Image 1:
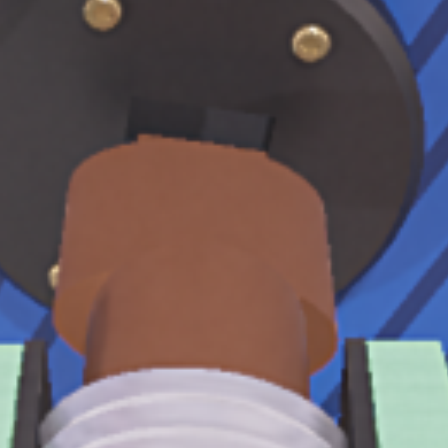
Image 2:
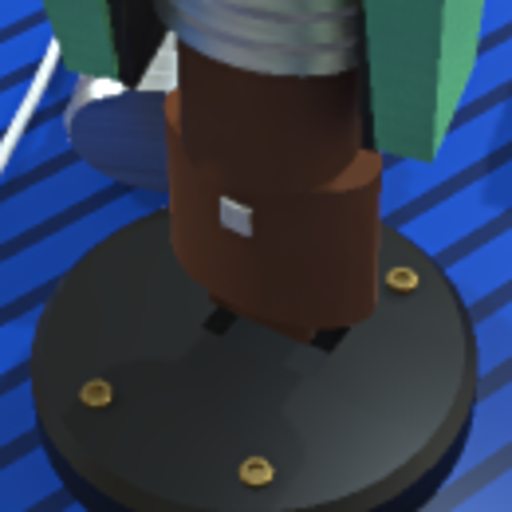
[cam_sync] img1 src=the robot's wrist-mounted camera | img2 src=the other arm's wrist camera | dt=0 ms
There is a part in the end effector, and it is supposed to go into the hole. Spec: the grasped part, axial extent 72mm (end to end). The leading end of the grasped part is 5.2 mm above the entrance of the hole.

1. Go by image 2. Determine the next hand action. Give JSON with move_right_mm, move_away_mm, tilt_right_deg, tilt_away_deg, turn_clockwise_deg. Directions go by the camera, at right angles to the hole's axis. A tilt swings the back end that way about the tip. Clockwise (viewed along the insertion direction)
{"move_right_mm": 0.2, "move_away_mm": 0.7, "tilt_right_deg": 0, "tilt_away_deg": 0, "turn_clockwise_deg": 0}
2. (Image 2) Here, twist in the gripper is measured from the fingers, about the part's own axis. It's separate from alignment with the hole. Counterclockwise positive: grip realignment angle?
+10°
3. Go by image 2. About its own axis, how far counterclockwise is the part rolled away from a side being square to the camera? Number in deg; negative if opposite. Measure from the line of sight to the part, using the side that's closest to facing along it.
-32
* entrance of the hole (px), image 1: (197, 143)
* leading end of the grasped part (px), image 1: (197, 170)
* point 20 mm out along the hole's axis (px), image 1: (196, 234)
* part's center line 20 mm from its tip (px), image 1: (197, 266)
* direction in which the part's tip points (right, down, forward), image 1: [0.00, -0.60, 0.80]
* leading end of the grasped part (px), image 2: (273, 305)
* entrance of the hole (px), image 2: (275, 327)
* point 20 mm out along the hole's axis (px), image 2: (274, 224)
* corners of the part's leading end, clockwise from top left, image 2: (242, 266), (335, 308), (306, 345), (211, 302)
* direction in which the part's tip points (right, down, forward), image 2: [0.01, 0.78, 0.63]
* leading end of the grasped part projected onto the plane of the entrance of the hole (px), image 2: (273, 331)
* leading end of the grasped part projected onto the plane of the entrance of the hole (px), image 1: (197, 147)
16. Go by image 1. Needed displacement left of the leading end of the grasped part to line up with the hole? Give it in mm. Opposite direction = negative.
0.1
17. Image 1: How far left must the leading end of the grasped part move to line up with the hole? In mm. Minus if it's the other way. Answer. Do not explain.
0.1
